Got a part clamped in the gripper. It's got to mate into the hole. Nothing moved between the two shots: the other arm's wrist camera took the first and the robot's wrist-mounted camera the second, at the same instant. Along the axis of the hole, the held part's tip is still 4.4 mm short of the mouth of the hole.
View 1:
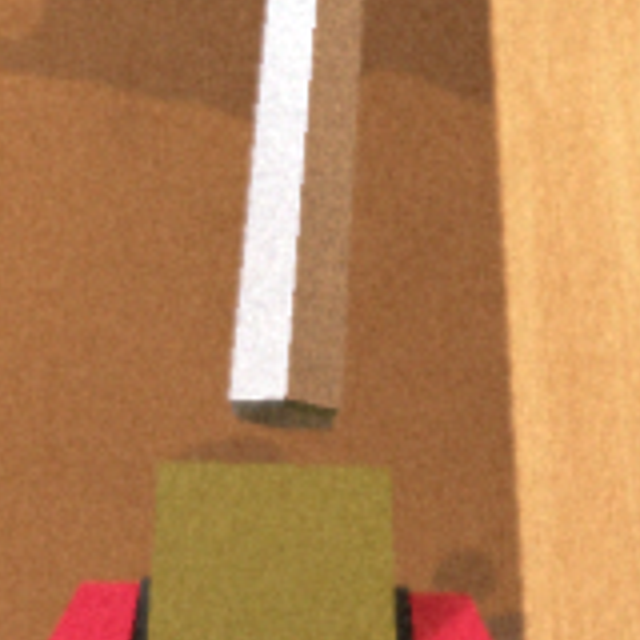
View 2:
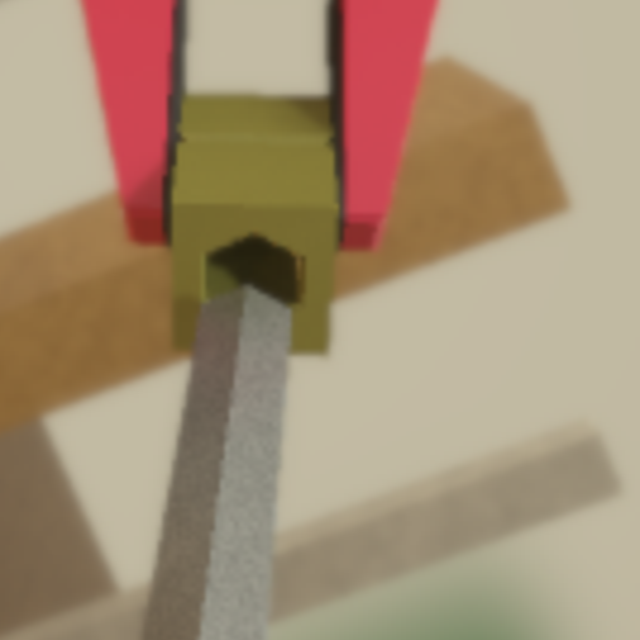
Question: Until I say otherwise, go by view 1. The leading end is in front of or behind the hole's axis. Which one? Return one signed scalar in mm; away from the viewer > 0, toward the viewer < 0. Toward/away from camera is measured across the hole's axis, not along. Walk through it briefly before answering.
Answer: View 1: leading end at (285, 419), hole at (276, 484)
View 2: leading end at (246, 324), hole at (252, 281)
Let g be the gap along the axis, d the offset away from view 1's camera, and s the offset to the right in view 1
s ≈ 0.5 mm
In view 1 it looks 4.2 mm out along the axis: 0.99 g - 0.14 d = 4.2
In view 2 it looks 3.6 mm out along the axis: 0.55 g + 0.84 d + 0.01 s = 3.6
Solving: g = 4.4 mm, d = 1.4 mm
=> 1.4
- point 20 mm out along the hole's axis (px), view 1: (281, 199)
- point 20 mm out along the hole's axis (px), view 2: (250, 427)
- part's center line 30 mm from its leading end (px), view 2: (213, 580)
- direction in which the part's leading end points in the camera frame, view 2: [0.15, -0.45, 0.88]
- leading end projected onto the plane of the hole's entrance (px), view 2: (246, 295)
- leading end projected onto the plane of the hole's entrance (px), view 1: (284, 487)
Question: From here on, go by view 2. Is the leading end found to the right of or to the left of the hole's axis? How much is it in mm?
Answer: left, 0.5 mm
